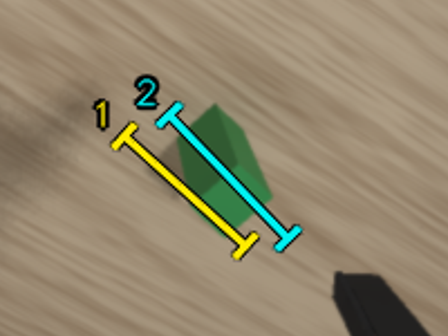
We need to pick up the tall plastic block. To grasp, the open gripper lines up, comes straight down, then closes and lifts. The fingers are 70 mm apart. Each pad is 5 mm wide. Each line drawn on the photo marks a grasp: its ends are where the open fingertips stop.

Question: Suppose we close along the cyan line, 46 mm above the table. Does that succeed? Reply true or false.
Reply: true
